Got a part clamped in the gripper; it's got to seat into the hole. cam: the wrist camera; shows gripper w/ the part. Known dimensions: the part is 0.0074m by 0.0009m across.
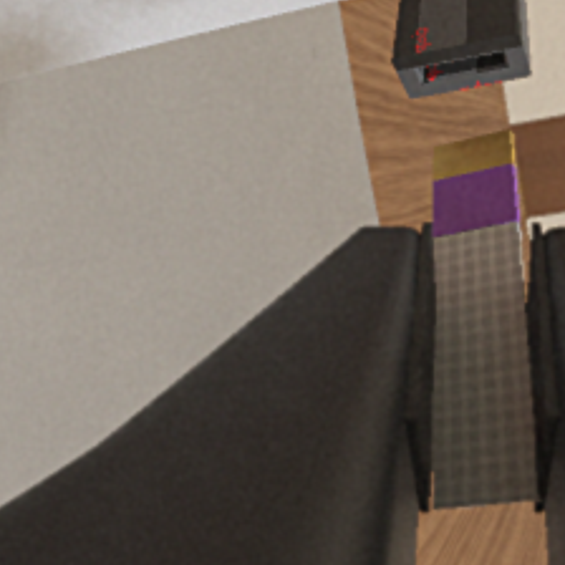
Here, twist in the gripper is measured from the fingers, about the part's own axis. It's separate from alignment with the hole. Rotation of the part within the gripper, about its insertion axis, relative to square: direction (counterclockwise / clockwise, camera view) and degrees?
counterclockwise, 18°

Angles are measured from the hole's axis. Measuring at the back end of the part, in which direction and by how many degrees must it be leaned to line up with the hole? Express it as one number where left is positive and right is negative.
+2°

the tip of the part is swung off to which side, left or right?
left

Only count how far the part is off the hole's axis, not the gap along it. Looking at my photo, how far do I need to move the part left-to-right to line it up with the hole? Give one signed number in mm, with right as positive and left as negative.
-1 mm

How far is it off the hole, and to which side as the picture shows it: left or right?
1 mm to the right

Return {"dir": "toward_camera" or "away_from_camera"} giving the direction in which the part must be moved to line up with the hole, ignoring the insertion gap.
{"dir": "toward_camera"}
